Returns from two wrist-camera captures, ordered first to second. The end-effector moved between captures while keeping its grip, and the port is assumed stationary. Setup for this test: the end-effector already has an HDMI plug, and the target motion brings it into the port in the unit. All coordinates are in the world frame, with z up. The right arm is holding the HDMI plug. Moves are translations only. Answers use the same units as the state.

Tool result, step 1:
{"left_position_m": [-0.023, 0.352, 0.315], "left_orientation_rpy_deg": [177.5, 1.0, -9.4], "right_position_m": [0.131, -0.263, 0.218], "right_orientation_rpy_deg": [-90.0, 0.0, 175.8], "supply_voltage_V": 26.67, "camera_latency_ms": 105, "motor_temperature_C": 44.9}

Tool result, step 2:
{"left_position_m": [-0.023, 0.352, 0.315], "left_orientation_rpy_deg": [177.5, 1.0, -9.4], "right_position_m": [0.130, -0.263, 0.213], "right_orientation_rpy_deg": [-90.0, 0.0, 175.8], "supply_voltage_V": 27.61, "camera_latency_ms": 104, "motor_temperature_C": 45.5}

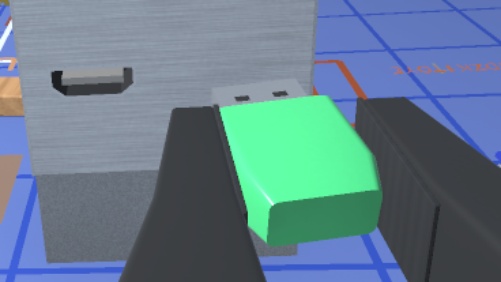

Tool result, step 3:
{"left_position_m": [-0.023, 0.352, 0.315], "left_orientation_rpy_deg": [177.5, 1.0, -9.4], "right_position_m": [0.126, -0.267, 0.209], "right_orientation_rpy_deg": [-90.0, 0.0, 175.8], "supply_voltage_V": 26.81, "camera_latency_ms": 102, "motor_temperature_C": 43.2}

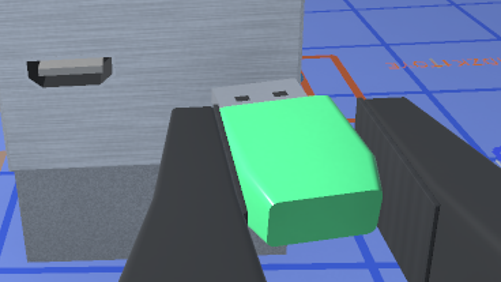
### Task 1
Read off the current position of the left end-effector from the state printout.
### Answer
[-0.023, 0.352, 0.315]
